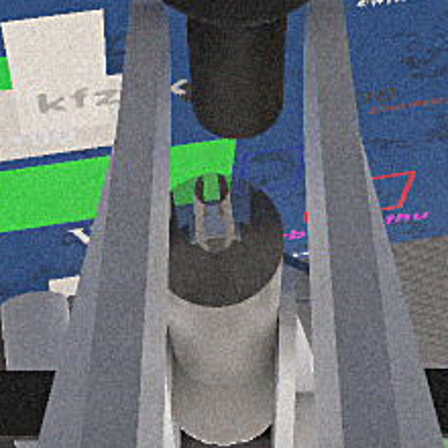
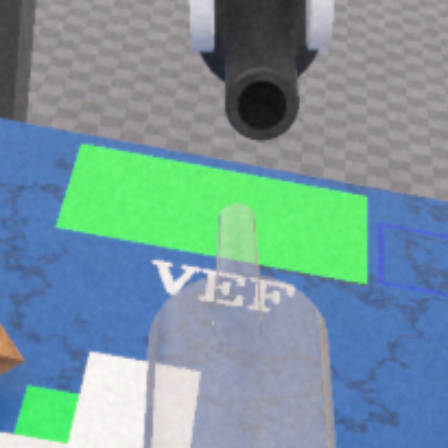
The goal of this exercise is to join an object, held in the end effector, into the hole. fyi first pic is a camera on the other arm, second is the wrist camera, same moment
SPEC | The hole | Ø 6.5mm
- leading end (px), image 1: (211, 188)
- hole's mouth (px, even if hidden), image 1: (237, 101)
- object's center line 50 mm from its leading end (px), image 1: (219, 283)
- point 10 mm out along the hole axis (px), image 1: (237, 145)
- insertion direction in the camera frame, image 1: [-0.01, -0.54, -0.84]
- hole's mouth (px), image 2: (262, 105)
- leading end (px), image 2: (236, 219)
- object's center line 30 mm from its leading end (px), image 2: (238, 386)
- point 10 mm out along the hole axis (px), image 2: (263, 136)
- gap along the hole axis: 26.9 mm
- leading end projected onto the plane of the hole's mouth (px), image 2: (236, 128)
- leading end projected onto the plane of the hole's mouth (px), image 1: (206, 77)
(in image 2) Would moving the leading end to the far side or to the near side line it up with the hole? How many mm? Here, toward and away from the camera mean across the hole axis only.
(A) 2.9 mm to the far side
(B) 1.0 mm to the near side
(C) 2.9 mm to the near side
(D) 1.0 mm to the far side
C
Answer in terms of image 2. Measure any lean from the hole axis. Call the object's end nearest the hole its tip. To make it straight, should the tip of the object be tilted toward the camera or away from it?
The tip should be tilted 9° away from the camera.
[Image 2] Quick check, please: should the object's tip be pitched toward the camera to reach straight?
No
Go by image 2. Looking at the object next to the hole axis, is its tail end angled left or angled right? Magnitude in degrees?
0°
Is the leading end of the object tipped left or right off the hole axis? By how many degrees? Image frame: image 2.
0°
